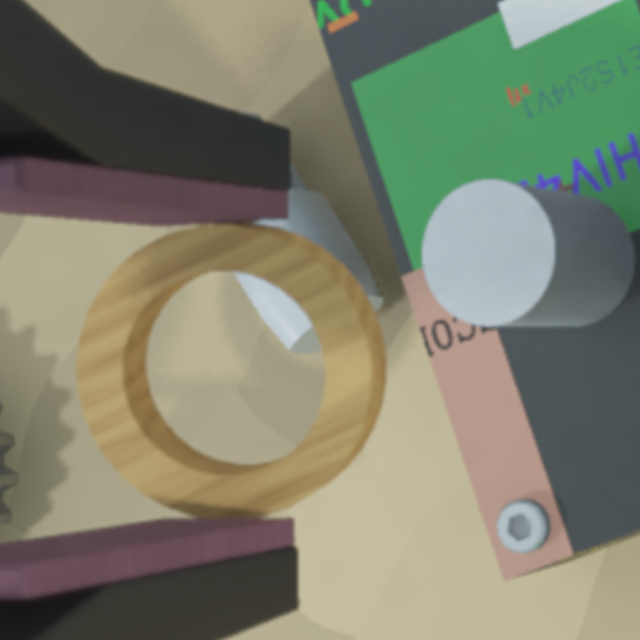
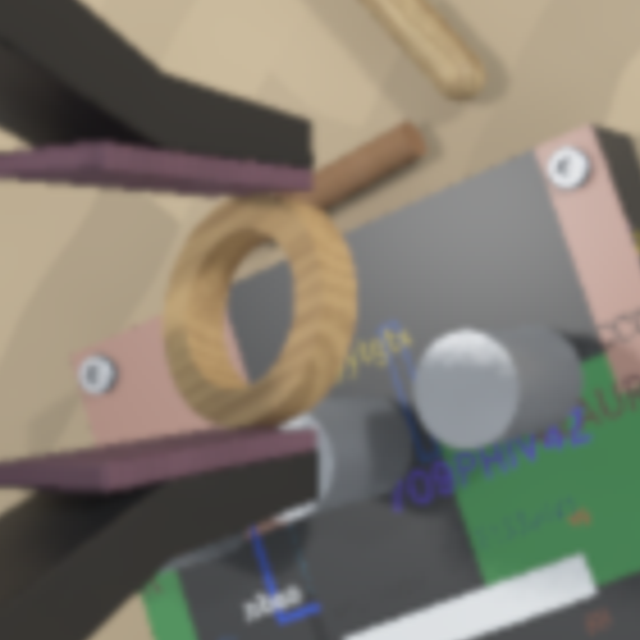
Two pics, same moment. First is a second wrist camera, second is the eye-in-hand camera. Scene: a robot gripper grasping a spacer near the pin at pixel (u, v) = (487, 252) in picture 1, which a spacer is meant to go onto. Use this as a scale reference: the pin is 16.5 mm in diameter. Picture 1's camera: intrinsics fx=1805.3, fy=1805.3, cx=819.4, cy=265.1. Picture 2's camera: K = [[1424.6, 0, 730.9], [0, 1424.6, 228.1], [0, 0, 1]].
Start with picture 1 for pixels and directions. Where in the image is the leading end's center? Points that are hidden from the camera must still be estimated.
(244, 365)
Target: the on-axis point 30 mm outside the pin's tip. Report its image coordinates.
(344, 239)
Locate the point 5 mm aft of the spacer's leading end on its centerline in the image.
(224, 373)
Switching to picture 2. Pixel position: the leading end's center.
(276, 313)
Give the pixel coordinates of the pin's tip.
(465, 390)
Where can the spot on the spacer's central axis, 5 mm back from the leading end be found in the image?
(240, 308)
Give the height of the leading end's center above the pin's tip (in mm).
45.9 mm
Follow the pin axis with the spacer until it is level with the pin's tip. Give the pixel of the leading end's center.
(467, 306)
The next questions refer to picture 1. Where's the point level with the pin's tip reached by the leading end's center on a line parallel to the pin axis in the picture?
(485, 358)
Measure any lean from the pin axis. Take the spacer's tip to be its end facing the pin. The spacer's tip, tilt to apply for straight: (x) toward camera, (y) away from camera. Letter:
x
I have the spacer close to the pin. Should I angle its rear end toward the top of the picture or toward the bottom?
Top
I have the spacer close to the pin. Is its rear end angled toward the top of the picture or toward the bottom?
Bottom
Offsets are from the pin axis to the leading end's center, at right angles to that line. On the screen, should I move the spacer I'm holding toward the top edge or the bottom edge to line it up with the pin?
top
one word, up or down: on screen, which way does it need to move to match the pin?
up
